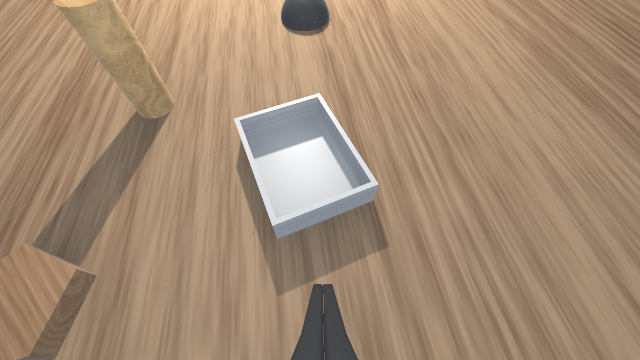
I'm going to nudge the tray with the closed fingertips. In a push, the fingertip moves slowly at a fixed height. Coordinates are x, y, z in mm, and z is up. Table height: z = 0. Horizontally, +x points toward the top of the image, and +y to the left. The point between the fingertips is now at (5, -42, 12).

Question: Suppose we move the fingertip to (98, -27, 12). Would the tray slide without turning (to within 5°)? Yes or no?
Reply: Yes
